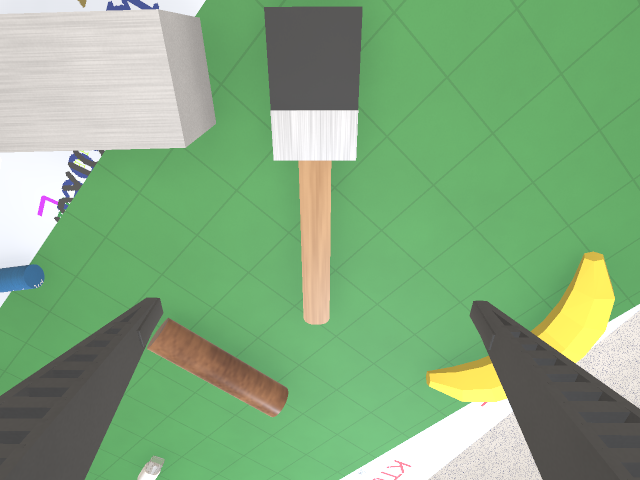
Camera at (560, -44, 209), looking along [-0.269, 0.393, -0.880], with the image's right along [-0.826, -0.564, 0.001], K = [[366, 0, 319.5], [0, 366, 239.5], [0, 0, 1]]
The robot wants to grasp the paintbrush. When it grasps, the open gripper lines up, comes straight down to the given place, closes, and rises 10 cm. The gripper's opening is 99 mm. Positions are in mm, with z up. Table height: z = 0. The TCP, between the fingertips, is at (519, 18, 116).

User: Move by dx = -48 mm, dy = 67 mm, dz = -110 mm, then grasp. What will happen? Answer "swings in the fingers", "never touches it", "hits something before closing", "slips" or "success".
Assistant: success

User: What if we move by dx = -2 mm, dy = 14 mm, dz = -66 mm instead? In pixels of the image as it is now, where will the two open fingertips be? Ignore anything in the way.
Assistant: (204, 240) and (403, 242)

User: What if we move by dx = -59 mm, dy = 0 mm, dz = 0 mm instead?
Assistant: (315, 378) and (587, 380)

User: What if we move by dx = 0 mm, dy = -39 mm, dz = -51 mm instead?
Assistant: (248, 161) and (495, 164)

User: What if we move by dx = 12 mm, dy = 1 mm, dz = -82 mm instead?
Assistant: (199, 194) and (393, 196)

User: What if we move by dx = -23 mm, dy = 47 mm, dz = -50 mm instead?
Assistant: (206, 323) and (401, 325)

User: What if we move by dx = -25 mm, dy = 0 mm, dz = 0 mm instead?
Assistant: (232, 338) and (524, 341)

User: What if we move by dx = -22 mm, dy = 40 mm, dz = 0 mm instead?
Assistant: (174, 400) and (435, 402)

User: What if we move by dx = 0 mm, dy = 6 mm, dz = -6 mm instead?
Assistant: (162, 304) and (452, 307)
